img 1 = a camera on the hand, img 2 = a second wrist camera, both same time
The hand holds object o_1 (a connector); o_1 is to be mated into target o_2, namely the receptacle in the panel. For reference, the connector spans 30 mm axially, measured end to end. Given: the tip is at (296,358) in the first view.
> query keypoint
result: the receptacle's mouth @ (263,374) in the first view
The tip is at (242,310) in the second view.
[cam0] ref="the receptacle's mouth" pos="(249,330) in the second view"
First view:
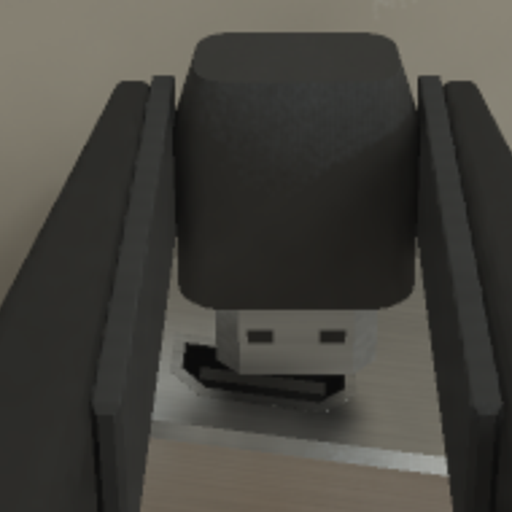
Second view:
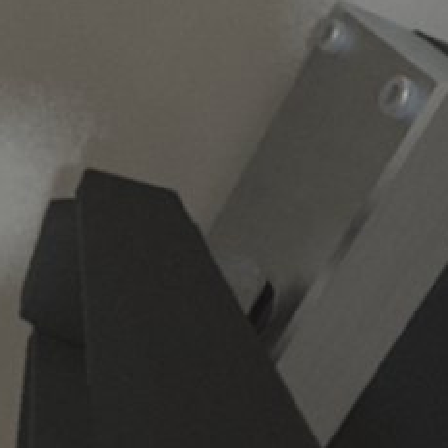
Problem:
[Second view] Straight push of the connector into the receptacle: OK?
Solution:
Not yet. Swing the connector's tail end 7 deg up in the image and 6 deg toward the camera, pivoting on its tip. Move the connector 2 mm down in the image and 1 mm away from the camera. Then guide it straight in.
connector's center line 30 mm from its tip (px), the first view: (296,60)
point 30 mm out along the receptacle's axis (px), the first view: (316,91)
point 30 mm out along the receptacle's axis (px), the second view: (58,255)
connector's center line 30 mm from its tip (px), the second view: (38,258)
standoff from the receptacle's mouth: 3 mm
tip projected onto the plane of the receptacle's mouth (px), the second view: (258,316)
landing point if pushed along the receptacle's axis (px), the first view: (292,379)
